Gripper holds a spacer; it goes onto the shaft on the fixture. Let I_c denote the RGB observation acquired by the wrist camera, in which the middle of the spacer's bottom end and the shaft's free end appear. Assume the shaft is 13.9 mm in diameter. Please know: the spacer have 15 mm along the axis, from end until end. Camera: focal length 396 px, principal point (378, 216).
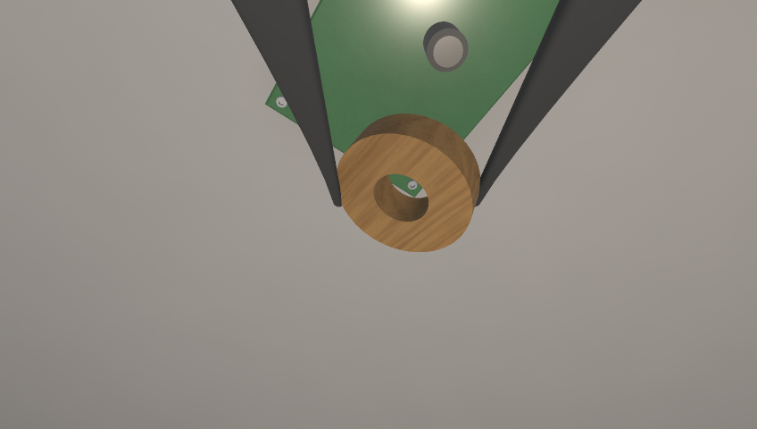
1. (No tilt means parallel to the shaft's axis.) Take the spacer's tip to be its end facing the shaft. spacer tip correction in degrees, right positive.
-21

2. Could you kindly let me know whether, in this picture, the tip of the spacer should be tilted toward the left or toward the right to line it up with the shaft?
The tip should be tilted toward the left.
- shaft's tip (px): (448, 52)
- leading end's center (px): (413, 175)
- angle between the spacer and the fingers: 67°
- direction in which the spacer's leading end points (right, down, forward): [0.36, -0.61, 0.71]
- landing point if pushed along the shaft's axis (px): (411, 164)
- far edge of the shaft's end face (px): (451, 66)

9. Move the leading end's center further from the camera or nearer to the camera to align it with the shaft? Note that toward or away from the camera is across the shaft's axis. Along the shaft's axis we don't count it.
nearer
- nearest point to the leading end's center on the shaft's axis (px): (452, 58)
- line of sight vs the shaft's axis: 13°
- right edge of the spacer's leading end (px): (479, 169)
